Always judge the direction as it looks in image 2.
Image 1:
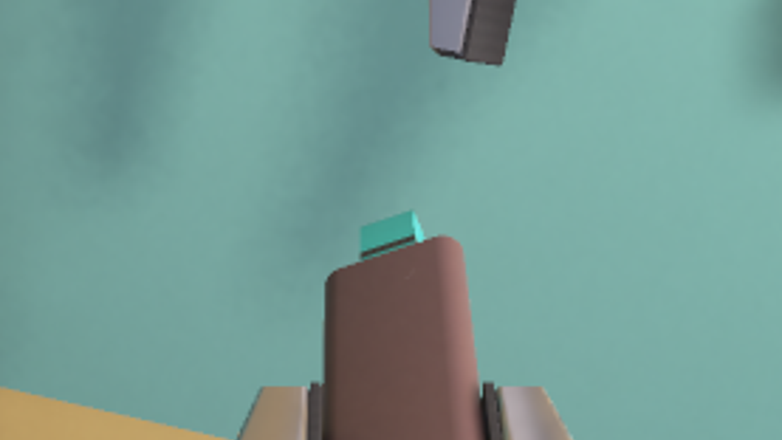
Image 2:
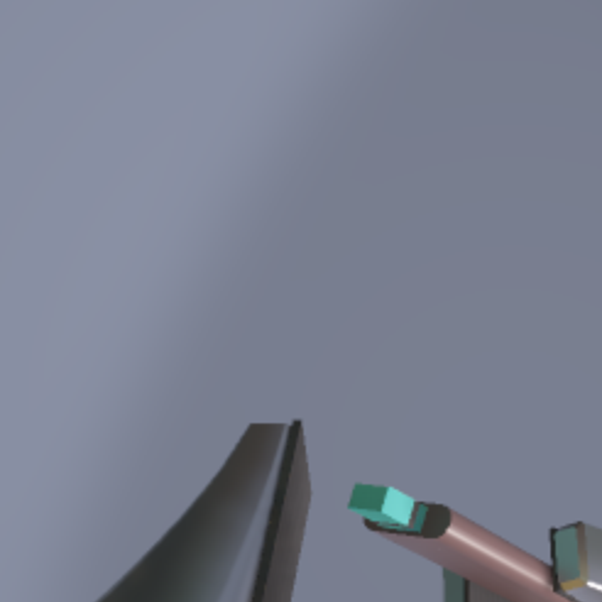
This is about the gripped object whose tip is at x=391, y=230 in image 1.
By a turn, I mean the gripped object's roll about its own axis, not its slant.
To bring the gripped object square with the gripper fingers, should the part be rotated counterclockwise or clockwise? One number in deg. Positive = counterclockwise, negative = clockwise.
22
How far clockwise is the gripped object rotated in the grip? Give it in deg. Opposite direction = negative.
22
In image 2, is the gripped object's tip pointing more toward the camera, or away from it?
toward
